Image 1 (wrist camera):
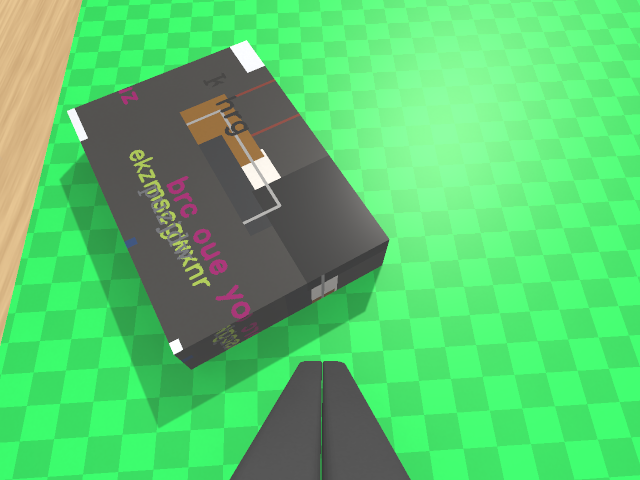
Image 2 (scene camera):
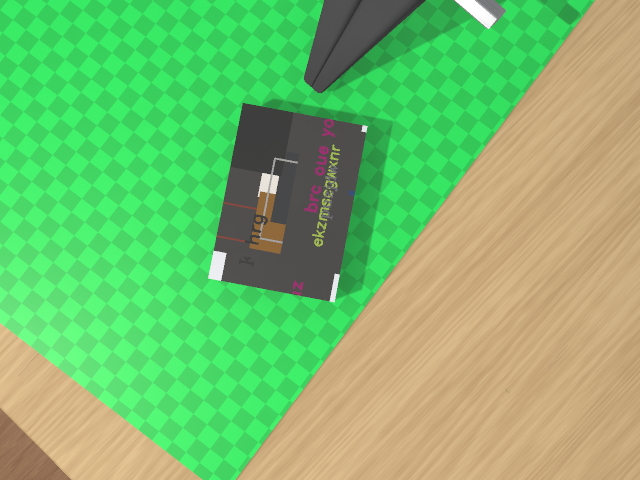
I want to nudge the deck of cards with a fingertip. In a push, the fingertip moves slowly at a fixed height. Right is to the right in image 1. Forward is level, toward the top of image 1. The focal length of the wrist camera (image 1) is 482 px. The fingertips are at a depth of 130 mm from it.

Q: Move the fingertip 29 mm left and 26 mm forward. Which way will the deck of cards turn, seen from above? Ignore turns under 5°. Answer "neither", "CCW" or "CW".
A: CW

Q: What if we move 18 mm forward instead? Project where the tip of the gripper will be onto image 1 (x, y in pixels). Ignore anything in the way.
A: (322, 303)

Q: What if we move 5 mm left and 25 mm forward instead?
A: (306, 279)

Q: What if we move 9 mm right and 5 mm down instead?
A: (353, 369)
